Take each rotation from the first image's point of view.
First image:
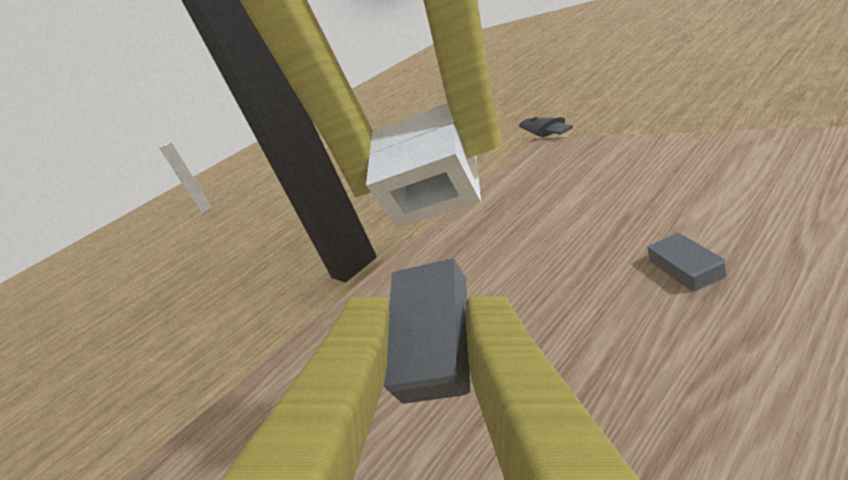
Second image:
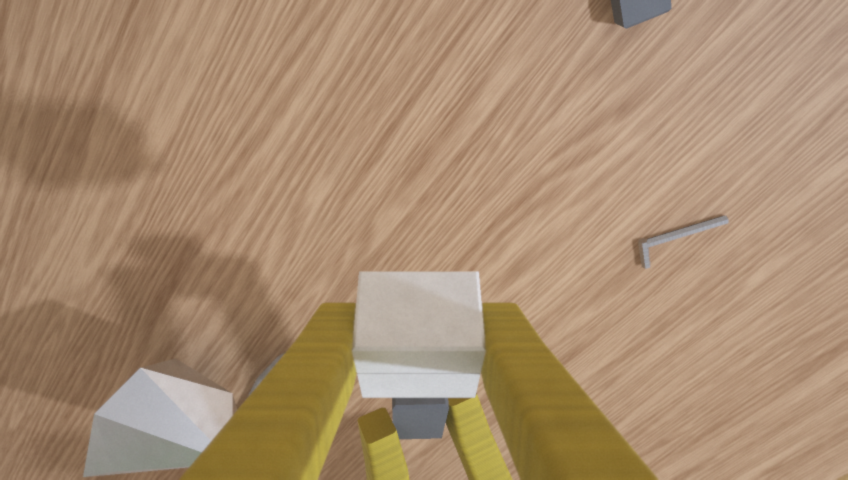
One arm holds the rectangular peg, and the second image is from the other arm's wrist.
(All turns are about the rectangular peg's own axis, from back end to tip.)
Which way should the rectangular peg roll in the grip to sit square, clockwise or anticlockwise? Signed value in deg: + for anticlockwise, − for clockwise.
-22
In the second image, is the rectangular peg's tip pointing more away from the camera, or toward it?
toward
